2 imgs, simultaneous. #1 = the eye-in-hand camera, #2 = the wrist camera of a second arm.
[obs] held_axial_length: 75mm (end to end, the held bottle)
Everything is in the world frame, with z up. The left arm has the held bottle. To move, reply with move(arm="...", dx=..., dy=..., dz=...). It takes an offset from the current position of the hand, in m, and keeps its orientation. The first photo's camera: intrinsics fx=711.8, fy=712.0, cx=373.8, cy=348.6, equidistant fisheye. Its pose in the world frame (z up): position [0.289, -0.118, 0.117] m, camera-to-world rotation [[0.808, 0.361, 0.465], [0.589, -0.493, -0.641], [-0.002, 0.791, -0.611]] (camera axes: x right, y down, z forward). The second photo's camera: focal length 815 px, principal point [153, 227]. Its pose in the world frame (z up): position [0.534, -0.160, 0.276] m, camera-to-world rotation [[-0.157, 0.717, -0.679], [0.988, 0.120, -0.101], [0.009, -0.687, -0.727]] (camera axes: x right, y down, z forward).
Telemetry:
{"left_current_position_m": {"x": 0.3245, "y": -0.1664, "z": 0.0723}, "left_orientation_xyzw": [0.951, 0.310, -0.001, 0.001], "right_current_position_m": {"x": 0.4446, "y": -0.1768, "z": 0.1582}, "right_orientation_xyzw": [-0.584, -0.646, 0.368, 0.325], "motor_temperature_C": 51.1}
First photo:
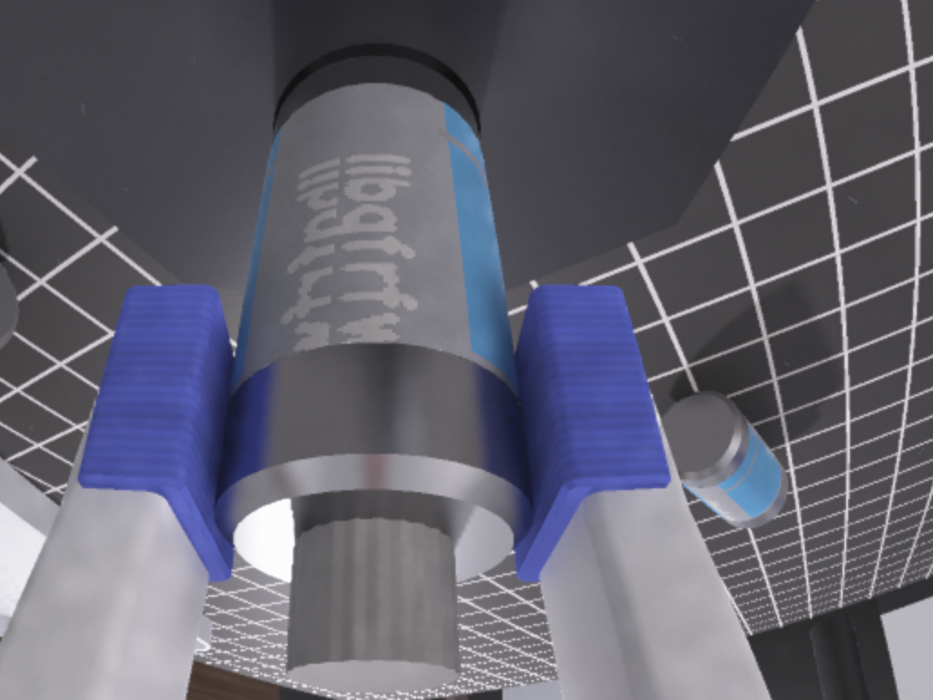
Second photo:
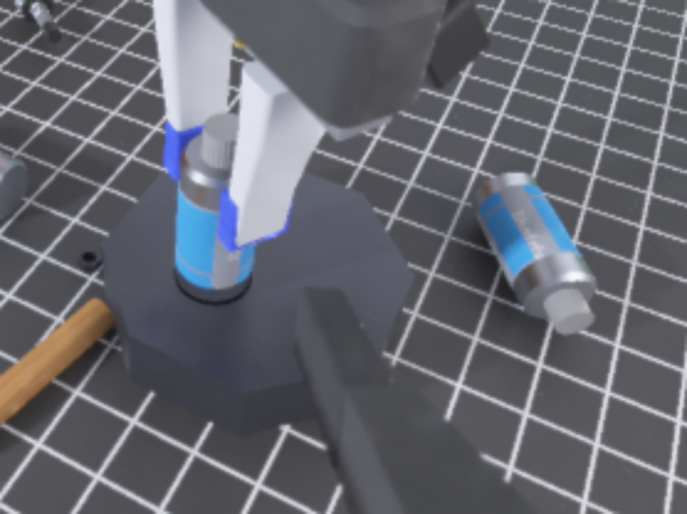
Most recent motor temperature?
51.1 C
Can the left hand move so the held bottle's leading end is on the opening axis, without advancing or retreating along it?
move(arm="left", dx=0.0000, dy=0.0002, dz=0.0000)
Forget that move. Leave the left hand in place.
move(arm="left", dx=0.0000, dy=0.0000, dz=0.0000)
